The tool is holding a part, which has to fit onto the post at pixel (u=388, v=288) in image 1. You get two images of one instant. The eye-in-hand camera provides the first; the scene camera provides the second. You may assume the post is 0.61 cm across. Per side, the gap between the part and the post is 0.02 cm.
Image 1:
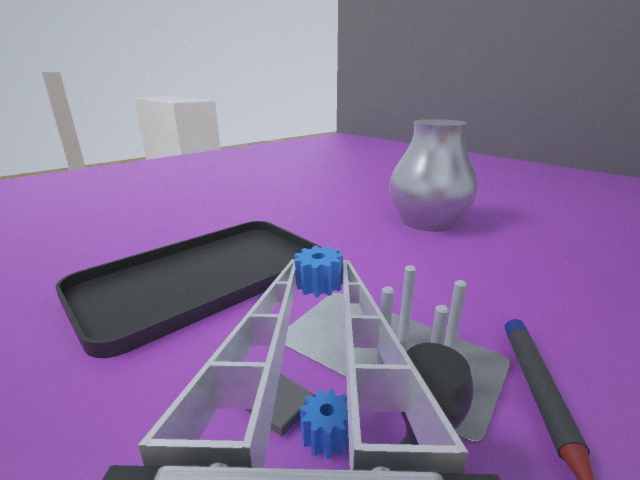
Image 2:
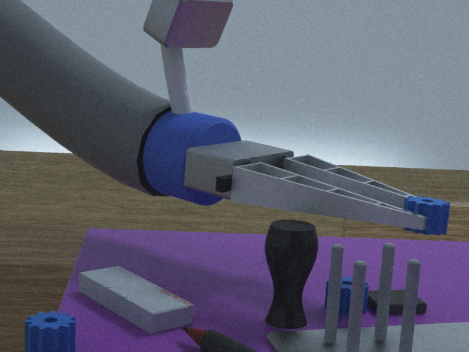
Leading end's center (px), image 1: [319, 284]
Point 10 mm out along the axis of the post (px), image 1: [389, 271]
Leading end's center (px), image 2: [423, 229]
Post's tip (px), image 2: [389, 243]
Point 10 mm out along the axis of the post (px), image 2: [391, 224]
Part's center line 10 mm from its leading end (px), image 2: [426, 211]
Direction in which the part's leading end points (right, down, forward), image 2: [-0.08, 0.98, 0.17]
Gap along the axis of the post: 2 mm
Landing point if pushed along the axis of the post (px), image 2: [423, 232]
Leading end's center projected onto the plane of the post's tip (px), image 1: [319, 286]
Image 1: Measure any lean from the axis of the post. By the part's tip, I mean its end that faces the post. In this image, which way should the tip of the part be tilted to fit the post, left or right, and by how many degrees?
Left, 2 degrees
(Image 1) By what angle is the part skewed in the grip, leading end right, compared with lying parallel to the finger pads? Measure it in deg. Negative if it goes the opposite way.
2
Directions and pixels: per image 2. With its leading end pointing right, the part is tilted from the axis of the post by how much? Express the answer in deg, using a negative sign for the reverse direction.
-1
